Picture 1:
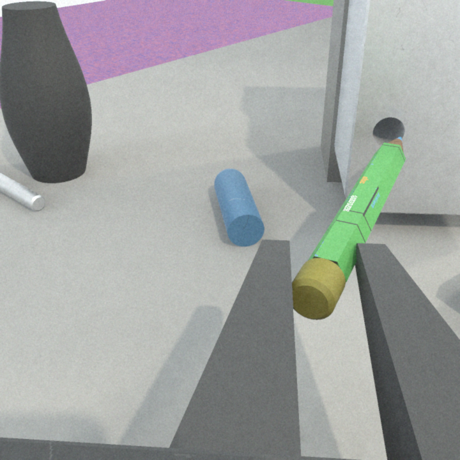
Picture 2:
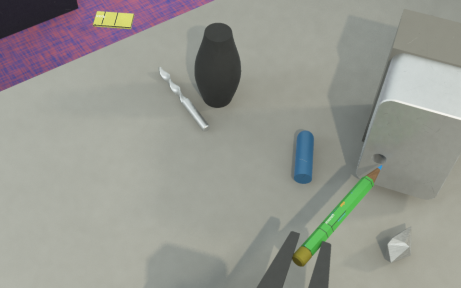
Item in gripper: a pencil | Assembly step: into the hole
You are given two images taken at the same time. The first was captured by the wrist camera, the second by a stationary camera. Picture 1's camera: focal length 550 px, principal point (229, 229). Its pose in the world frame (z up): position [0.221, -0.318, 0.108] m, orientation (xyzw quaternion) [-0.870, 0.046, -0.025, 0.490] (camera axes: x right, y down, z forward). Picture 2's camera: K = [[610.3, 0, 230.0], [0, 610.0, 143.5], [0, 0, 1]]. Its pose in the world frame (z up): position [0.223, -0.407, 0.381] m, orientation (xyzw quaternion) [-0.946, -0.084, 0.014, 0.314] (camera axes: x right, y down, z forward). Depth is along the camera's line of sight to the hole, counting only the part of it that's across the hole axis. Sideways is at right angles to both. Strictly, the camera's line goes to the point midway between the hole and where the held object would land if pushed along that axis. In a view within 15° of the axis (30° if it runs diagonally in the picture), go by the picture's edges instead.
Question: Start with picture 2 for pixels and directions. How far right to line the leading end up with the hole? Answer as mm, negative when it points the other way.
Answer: -2.9
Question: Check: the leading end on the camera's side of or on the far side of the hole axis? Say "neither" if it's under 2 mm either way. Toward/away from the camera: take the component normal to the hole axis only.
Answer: neither
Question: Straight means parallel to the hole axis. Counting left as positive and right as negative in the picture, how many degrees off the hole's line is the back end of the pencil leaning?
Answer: 21°
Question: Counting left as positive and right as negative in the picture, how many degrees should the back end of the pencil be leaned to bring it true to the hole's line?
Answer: -21°
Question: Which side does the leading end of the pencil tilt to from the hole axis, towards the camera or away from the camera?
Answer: Away
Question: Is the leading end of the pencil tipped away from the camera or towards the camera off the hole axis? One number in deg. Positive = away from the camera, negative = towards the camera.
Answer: +3
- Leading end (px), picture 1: (400, 138)
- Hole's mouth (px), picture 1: (388, 132)
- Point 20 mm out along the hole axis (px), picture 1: (399, 156)
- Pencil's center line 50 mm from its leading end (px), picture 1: (365, 200)
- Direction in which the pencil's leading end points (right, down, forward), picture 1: [0.42, -0.45, 0.79]
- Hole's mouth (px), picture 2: (379, 158)
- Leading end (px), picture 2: (381, 165)
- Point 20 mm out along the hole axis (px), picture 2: (373, 181)
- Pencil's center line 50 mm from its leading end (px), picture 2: (340, 212)
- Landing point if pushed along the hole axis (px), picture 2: (383, 160)
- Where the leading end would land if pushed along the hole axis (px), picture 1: (397, 132)
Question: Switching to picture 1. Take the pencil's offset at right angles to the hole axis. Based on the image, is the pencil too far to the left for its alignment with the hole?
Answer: No
